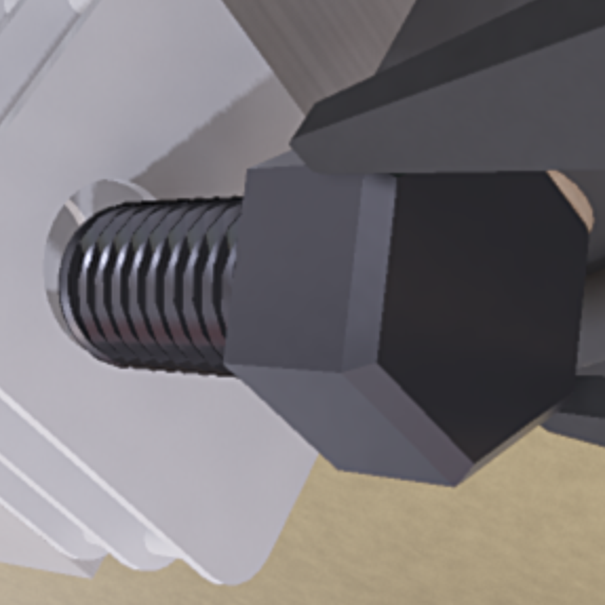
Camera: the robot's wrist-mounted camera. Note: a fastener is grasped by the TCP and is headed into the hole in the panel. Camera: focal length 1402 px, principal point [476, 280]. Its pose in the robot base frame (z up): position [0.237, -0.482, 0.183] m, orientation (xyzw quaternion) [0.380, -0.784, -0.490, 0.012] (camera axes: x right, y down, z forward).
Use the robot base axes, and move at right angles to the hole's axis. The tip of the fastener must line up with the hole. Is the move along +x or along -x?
+x

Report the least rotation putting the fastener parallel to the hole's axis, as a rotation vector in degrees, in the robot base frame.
[5, -2, -6]

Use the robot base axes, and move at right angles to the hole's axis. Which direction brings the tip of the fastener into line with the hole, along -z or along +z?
-z

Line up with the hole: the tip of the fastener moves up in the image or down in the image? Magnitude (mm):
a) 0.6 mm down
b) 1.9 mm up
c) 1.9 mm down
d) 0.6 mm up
b

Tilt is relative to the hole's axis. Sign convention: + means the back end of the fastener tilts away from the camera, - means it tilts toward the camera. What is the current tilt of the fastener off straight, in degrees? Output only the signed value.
-8.0

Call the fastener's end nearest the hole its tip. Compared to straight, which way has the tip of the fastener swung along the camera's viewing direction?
Away from the camera

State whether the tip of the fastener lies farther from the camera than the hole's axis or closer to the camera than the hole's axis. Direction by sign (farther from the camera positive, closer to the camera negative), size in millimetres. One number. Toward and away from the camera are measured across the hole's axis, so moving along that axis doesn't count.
0.5
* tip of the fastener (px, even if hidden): [127, 284]
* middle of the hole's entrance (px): [115, 268]
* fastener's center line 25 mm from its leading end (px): [263, 287]
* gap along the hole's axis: 1.4 mm
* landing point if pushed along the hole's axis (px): [119, 284]
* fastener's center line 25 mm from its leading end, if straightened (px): [286, 286]
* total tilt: 8.0 degrees
